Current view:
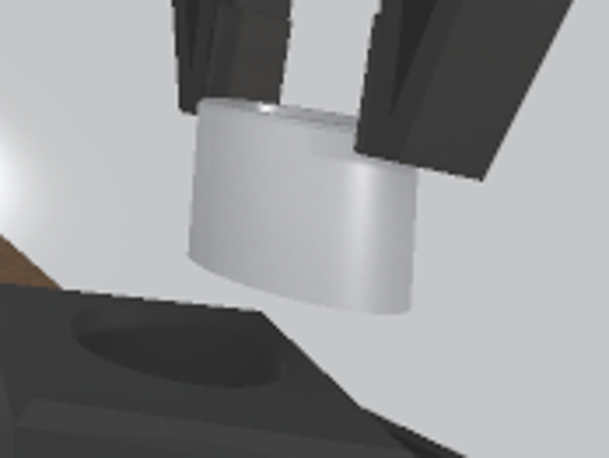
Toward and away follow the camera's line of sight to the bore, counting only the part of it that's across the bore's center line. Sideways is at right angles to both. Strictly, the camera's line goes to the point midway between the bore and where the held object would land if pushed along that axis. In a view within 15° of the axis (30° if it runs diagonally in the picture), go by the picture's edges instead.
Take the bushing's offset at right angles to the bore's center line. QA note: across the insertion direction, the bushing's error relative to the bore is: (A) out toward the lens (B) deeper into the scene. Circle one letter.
B
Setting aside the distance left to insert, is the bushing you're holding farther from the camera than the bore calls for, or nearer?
Farther
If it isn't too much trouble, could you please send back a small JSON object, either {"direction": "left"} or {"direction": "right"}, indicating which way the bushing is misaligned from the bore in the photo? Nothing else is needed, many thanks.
{"direction": "right"}
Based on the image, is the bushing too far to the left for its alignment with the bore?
No
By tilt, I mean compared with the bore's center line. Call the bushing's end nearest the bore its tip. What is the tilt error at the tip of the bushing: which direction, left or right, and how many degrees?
Left, 4°
